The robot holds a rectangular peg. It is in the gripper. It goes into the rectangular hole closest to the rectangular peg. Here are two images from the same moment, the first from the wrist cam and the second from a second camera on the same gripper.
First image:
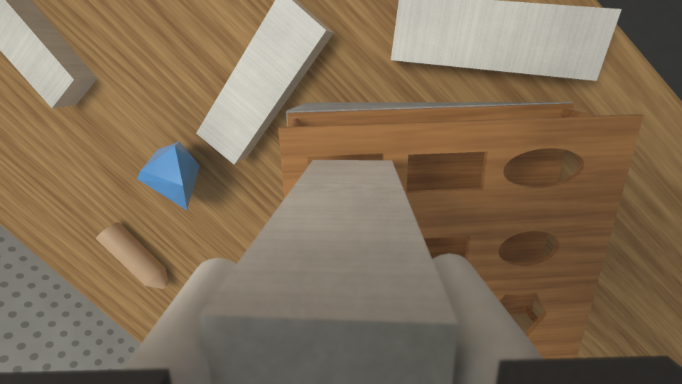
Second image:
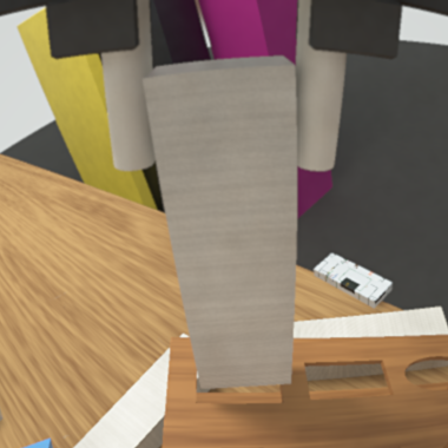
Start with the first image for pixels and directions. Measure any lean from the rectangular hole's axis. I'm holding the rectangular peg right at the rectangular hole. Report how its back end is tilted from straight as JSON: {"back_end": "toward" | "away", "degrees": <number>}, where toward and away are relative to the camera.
{"back_end": "toward", "degrees": 6}
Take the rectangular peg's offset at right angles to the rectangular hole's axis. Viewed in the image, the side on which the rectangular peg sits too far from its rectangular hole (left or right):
Right
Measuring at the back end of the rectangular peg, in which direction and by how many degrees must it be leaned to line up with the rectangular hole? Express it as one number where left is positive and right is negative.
-6°
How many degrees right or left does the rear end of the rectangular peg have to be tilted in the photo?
6° right.
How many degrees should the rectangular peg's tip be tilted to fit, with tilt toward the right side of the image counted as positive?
-6°
